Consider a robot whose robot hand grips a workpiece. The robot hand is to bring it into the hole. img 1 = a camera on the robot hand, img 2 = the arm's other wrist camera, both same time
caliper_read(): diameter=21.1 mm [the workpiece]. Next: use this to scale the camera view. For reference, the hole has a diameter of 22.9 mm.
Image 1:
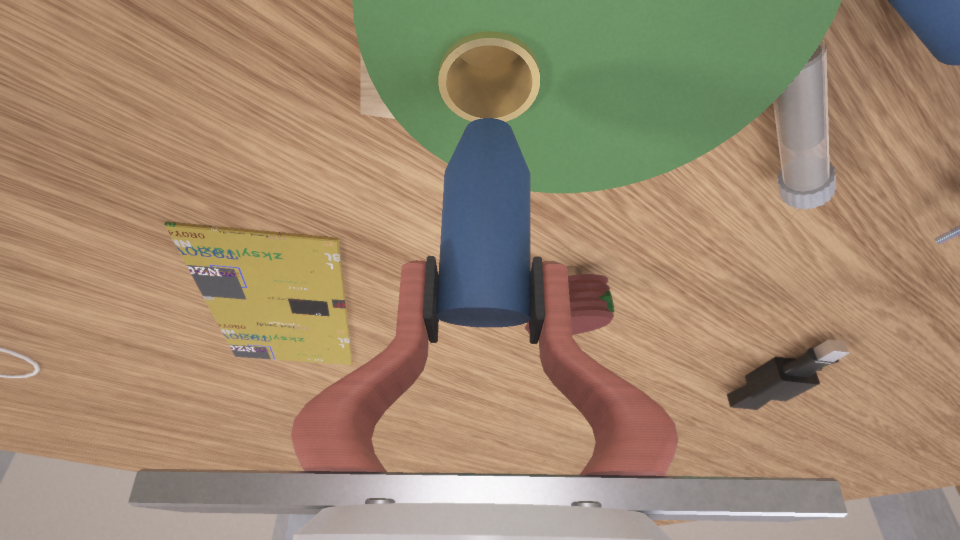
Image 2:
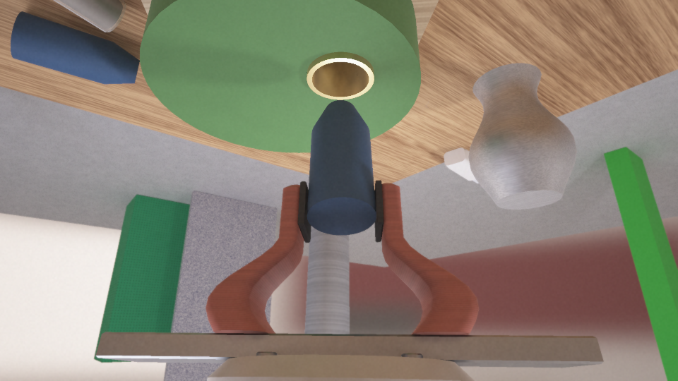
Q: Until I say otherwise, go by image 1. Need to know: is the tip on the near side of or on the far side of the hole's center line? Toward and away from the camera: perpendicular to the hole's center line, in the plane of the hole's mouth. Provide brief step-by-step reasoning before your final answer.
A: Image 1: tip at x=488, y=131, hole at x=489, y=84
Image 2: tip at x=340, y=112, hole at x=340, y=80
Let g be the gap along the axis, d the offset away from image 1's camera, and s the offset to the right in image 1
s ≈ -0.1 mm
In image 1 it looks 11.2 mm out along the axis: 0.6 g + 0.8 d = 11.2
In image 2 it looks 11.7 mm out along the axis: 0.8 g - 0.6 d + 0.03 s = 11.7
Solving: g = 16.1 mm, d = 1.9 mm
So: Far side
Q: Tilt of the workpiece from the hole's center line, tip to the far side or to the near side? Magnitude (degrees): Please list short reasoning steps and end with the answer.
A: If it were straight, the workpiece would be seen about 41° from end-on
It's seen about 58° from end-on
Its rear end leans 58 - 41 = 17° to the far side, so its tip points to the near side
So: 17° to the near side
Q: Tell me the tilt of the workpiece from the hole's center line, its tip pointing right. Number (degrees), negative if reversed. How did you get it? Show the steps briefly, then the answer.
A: Tip at x=488, y=131
30 mm back along its center line: x=485, y=243
If it were straight, that would be at x=488, y=224
The difference has a component of 3.3 px left
At about 4.41 px/mm, that's 3.3 / 4.41 = 0.7 mm
Its rear end leans asin(0.7 / 30) = 1° that way, so its tip points right
So: 1
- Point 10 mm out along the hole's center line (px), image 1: x=489, y=109
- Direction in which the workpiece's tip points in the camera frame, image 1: [0.03, -0.95, 0.31]
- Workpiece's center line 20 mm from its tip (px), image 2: x=340, y=150
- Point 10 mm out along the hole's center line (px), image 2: x=340, y=101
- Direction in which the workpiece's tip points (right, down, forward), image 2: [0.00, -0.79, 0.62]
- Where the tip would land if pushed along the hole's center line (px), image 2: x=340, y=77
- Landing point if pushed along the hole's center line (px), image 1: x=488, y=90
